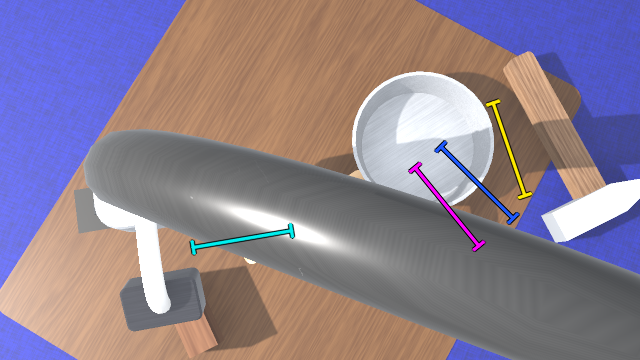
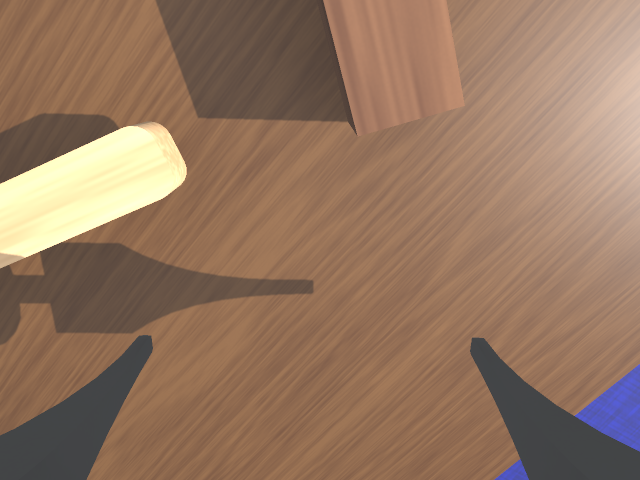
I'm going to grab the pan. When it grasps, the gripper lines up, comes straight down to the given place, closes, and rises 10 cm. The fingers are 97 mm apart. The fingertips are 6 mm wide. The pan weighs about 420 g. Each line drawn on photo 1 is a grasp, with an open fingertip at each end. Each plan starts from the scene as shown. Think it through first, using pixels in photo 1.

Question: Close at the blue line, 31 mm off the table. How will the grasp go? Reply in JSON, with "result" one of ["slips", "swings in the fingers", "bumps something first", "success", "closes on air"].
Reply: Open fingertips: (440, 146) and (513, 218)
Way in: clear.
The fingers overlap it by 6 mm from their tips.
Width at the pads: 5 mm
Once gripped, the pads press on it about 15° from head-on.
Weight: about 420 g
Center of mass: (409, 151), 71 mm horizontally from the middle of where it's gripped
That's more twist than the pads can resist.
Answer: {"result": "swings in the fingers"}

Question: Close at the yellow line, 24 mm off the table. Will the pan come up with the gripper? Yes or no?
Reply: Open fingertips: (493, 103) and (524, 195)
Way in: clear.
Between the pads: nothing. They close 10 mm to the side of it.
Answer: No
